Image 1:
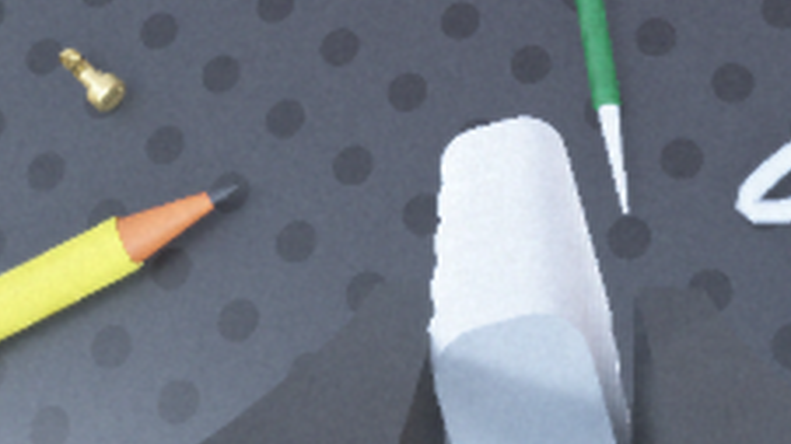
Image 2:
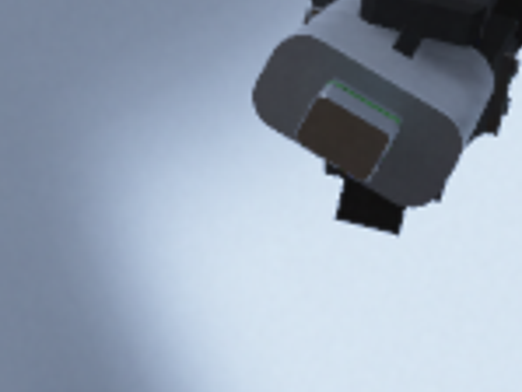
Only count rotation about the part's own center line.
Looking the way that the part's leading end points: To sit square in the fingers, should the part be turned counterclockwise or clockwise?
clockwise

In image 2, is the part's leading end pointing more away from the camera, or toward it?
toward

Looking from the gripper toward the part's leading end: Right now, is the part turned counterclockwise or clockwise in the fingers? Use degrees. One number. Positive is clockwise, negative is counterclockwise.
-16

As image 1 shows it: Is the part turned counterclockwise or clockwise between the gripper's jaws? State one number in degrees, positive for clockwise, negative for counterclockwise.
-16

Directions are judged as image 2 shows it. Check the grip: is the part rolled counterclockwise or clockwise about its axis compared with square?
clockwise

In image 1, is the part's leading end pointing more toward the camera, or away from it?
away
